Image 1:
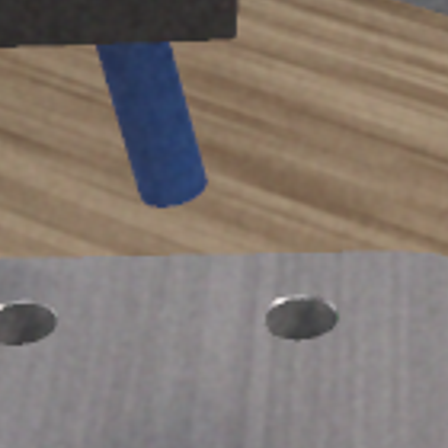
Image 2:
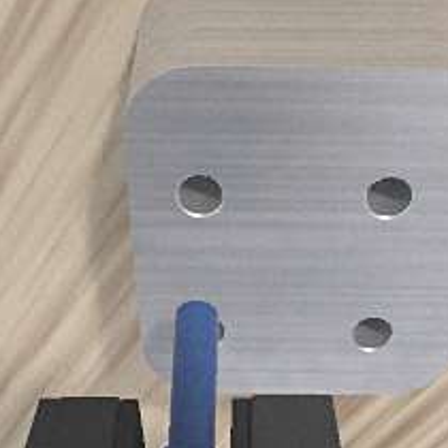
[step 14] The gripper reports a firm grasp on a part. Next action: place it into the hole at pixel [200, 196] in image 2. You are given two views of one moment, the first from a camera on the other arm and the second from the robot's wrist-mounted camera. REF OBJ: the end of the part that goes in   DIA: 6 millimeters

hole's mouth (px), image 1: (300, 317)
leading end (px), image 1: (173, 187)
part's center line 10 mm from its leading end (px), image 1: (145, 88)
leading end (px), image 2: (196, 315)
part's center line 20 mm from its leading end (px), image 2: (192, 432)
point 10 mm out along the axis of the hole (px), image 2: (197, 237)
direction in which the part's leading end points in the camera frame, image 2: [0.00, -0.82, 0.57]
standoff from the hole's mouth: 13.9 mm
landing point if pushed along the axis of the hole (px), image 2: (200, 255)
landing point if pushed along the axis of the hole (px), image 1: (186, 317)
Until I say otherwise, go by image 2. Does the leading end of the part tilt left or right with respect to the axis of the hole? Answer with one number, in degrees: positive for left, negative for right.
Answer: +1
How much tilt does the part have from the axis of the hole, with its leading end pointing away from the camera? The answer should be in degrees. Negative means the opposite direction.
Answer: -8
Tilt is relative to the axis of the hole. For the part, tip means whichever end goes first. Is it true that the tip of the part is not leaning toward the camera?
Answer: No
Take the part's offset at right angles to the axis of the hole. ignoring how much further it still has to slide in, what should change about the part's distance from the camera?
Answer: make it closer
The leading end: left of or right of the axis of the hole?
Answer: right
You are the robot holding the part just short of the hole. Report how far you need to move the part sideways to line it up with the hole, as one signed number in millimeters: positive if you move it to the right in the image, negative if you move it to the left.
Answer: -0.6 mm
